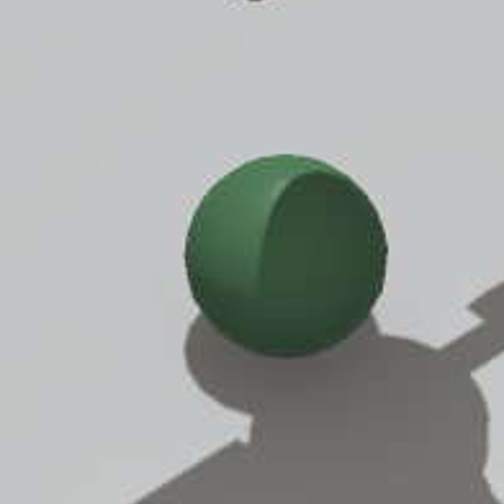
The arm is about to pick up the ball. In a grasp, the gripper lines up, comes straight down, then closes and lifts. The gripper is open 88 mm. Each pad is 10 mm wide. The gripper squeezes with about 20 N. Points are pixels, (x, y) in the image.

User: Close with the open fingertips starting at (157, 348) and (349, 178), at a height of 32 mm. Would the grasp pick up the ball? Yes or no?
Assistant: Yes
